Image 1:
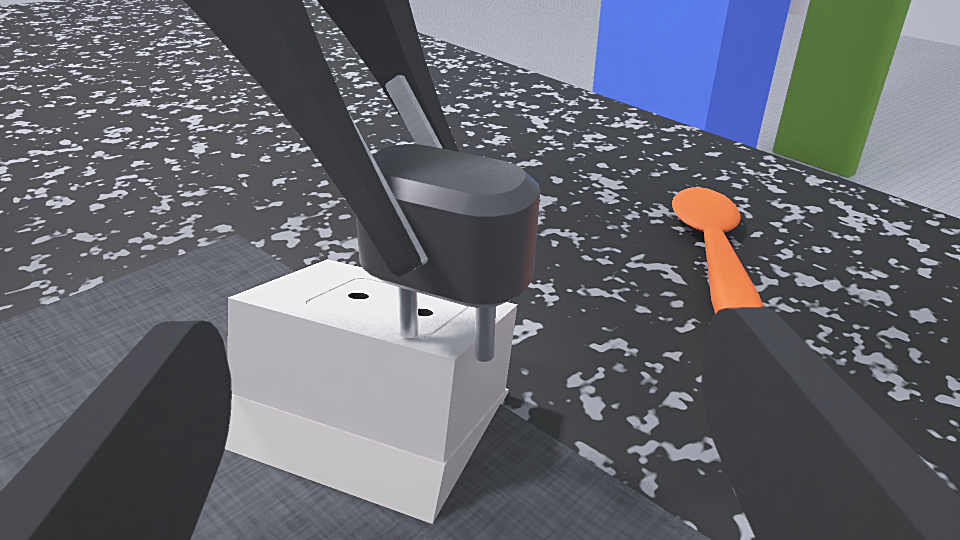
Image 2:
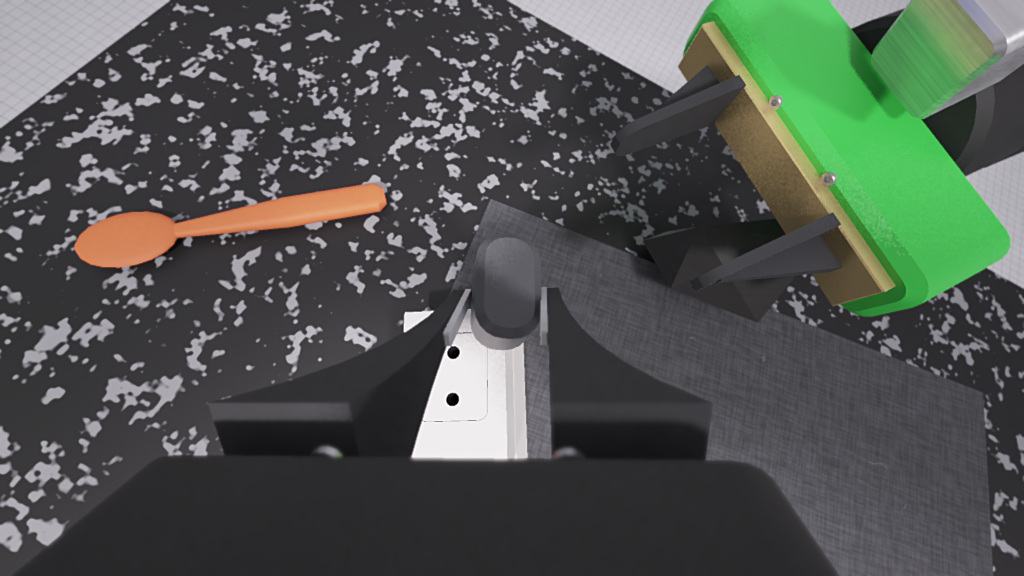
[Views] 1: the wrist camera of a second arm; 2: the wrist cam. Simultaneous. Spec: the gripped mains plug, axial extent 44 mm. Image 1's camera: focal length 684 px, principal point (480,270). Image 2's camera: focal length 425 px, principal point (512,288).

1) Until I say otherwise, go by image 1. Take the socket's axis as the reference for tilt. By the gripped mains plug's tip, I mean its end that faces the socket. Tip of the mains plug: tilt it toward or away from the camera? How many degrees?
Toward, 15°
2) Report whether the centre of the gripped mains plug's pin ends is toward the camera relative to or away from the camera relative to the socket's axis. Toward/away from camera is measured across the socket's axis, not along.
Toward
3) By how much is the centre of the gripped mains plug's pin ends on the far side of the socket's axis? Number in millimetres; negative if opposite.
-26
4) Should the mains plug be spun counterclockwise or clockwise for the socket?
Counterclockwise
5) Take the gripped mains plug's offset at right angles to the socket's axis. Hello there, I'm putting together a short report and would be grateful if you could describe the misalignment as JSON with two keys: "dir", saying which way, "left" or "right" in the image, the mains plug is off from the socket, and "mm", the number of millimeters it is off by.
{"dir": "right", "mm": 14}
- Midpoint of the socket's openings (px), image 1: (389,303)
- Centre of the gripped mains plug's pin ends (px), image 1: (445,345)
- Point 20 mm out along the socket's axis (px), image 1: (396,230)
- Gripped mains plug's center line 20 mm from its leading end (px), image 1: (445,271)
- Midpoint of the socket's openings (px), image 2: (453,375)
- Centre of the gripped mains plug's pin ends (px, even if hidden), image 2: (494,316)
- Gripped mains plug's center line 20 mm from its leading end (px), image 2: (500,302)
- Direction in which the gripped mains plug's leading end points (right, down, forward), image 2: [-0.16, 0.33, 0.93]
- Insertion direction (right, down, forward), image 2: [0.12, 0.31, 0.94]
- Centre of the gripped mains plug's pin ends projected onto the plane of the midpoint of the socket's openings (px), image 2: (494,316)
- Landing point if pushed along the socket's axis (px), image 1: (445,348)
